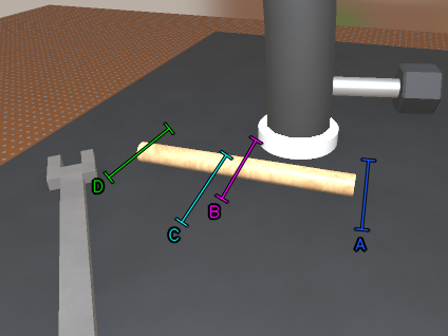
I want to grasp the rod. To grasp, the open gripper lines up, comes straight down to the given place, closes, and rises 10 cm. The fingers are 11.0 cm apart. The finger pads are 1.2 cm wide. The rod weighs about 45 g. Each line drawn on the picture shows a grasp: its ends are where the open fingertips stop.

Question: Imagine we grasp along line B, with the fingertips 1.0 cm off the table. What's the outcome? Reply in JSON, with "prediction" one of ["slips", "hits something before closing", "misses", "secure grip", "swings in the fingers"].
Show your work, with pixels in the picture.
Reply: Open fingertips: (221, 198) and (256, 140)
Way in: clear.
The fingers overlap it by 1.1 cm from their tips.
Width at the pads: 2.0 cm
Once gripped, the pads press on it head-on.
Weight: about 45 g
Center of mass: (241, 167), 0.1 cm horizontally from the middle of where it's gripped
The pads can hold that.
Answer: {"prediction": "secure grip"}
